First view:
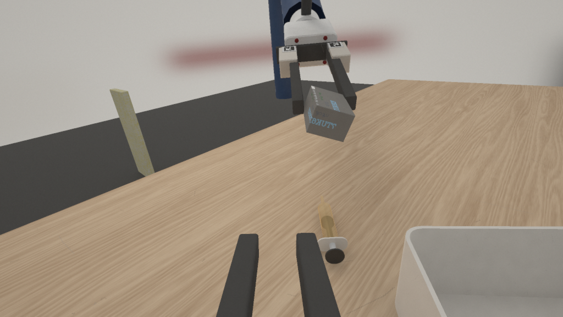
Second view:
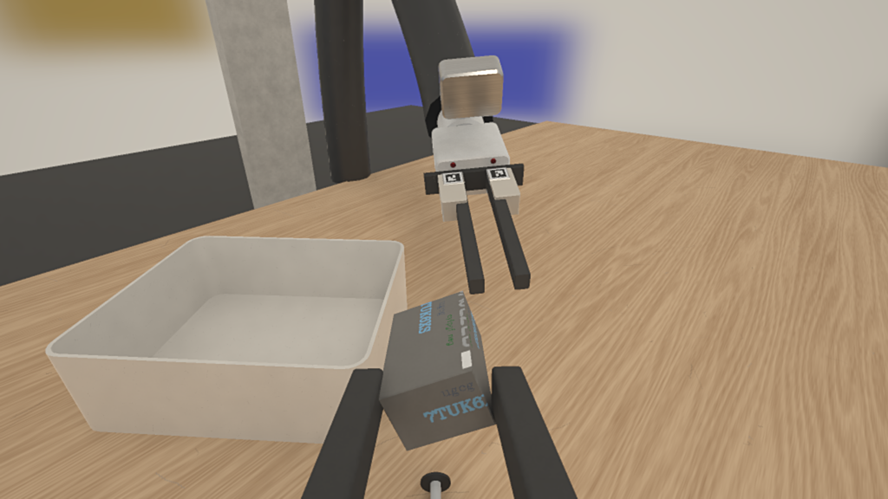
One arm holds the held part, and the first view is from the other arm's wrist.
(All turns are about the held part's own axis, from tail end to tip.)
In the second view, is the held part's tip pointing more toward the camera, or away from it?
away
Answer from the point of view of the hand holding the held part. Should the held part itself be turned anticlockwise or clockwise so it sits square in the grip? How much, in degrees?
clockwise, 21°
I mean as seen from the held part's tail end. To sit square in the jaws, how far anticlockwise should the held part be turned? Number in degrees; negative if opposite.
-21
